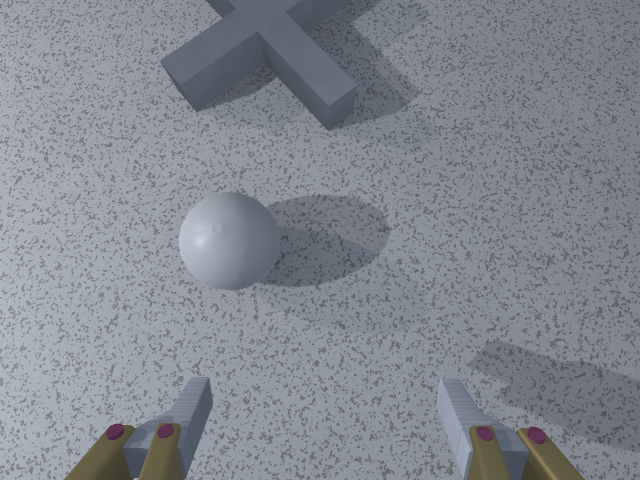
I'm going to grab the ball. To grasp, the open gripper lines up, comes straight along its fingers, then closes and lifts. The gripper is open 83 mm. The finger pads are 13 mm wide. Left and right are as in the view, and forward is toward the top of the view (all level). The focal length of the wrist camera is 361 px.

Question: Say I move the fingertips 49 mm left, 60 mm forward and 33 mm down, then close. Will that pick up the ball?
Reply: No.
